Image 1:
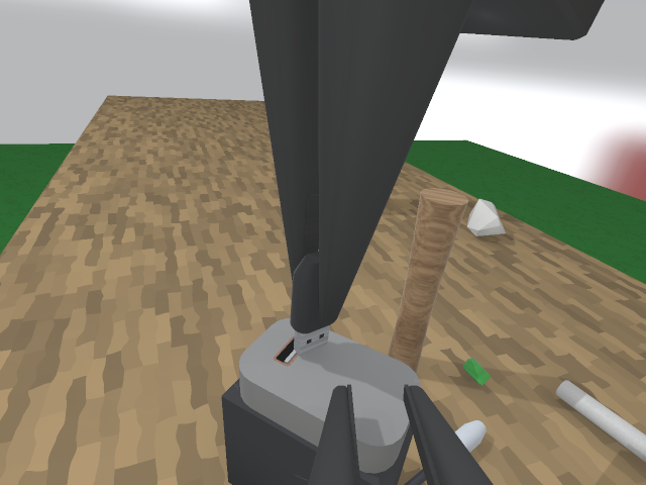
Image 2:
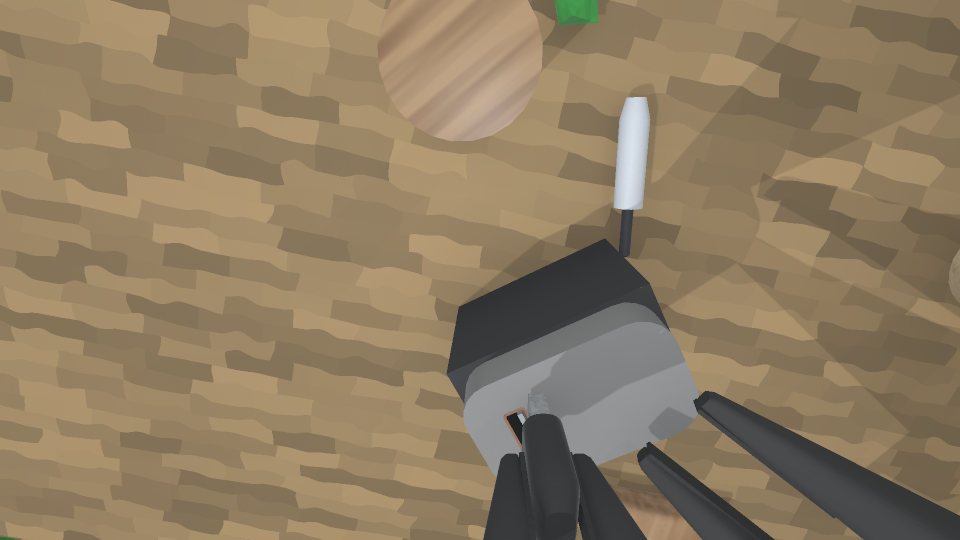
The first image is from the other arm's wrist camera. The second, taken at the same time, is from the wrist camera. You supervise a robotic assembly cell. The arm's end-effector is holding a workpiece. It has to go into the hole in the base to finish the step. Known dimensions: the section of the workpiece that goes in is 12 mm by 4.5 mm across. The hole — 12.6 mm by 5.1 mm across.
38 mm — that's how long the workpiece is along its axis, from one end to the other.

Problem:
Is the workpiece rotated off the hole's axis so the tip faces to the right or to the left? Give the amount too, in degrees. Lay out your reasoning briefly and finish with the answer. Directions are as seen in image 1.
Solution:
Tip at [310, 346]
30 mm back along its center line: [318, 278]
If it were straight, that would be at [316, 277]
The difference has a component of 1.5 px to the right
At about 3.11 px/mm, that's 1.5 / 3.11 = 0.5 mm
Its rear end leans asin(0.5 / 30) = 1° that way, so its tip points to the left
Answer: 1 degree left

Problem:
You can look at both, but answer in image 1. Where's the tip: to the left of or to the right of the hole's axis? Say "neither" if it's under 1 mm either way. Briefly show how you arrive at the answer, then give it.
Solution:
Tip at [310, 346], hole at [291, 350]
Gap along the axis ≈ 1.1 mm
Pushed straight in, it lands at [310, 348]
Its miss has a component of 19.0 px to the right
Scale that way ≈ 2.78 px/mm
Offset = 19.0 / 2.78 = 6.8 mm
Answer: right

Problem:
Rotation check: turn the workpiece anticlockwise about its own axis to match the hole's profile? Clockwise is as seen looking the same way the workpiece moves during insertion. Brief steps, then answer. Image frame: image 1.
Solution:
Across its tip, its midline runs from [296, 352] to [324, 340]
Matched to the hole, that would run from [301, 357] to [318, 336]
So it's rolled about 27° clockwise
Answer: yes

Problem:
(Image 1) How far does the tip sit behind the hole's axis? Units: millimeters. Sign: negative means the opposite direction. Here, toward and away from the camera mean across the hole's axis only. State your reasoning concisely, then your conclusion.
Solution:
Image 1: tip at [310, 346], hole at [291, 350]
Image 2: tip at [535, 413], hole at [524, 431]
Let g be the gap along the axis, d the offset away from image 1's camera, and s the offset to the right in image 1
s ≈ 6.8 mm
In image 1 it looks 1.6 mm out along the axis: 0.71 g + 0.71 d - 0.03 s = 1.6
In image 2 it looks -4.3 mm out along the axis: 0.59 g - 0.53 d - 0.61 s = -4.3
Solving: g = 1.1 mm, d = 1.5 mm
Answer: +1.5

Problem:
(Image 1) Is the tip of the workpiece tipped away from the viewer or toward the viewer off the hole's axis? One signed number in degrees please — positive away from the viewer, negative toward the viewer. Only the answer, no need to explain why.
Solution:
+1
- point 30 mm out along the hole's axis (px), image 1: [294, 280]
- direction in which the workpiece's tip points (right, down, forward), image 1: [-0.10, 0.87, 0.49]
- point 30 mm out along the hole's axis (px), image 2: [534, 521]
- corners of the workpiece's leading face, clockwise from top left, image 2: [527, 392], [545, 392], [543, 432], [526, 432]
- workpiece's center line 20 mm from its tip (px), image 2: [546, 465]
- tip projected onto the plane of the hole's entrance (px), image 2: [535, 410]

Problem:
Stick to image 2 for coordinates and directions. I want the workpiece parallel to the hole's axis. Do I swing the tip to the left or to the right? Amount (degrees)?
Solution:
1 degree right
